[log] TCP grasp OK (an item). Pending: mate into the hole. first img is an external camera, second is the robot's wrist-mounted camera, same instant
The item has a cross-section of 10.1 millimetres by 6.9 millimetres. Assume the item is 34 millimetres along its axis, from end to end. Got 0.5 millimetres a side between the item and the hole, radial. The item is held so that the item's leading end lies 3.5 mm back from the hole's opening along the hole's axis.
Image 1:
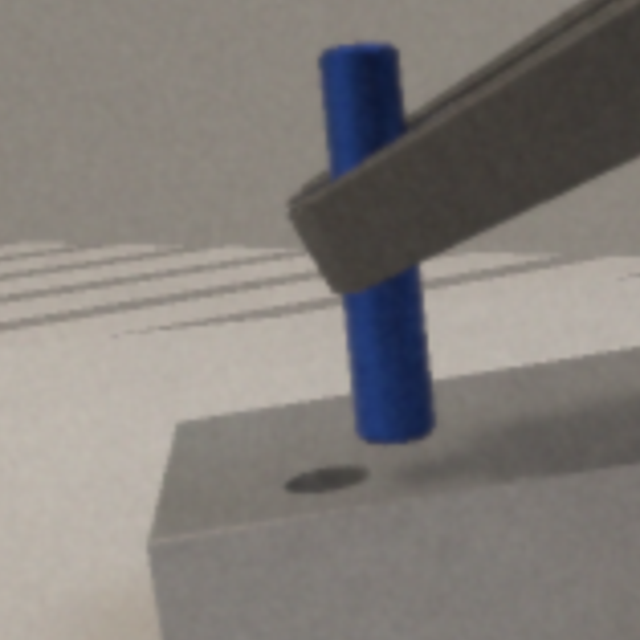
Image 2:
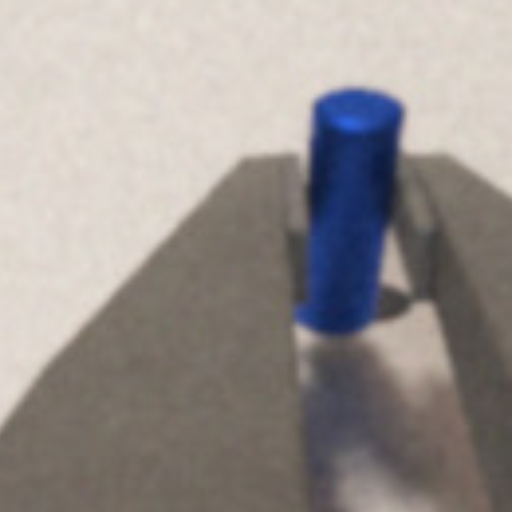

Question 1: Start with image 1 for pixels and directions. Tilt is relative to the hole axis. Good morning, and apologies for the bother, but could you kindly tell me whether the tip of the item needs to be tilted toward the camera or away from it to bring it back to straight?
Away
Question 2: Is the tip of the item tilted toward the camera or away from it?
toward
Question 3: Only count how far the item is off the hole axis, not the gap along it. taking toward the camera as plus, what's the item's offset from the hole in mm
+5 mm
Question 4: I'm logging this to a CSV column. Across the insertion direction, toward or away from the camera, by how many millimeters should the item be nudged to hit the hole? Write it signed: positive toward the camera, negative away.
-5
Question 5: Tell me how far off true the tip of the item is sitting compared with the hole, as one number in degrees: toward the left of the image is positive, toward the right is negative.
3°
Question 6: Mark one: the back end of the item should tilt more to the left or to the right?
left
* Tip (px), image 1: (397, 438)
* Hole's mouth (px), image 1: (328, 479)
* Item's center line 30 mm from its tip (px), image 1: (361, 87)
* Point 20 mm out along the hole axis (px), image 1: (292, 253)
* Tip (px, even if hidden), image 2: (333, 319)
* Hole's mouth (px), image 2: (369, 302)
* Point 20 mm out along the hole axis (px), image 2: (377, 179)
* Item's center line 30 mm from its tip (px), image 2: (356, 129)
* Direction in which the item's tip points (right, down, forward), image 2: [-0.03, 0.75, 0.66]
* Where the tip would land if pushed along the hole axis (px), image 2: (332, 339)
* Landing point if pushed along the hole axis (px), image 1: (403, 477)
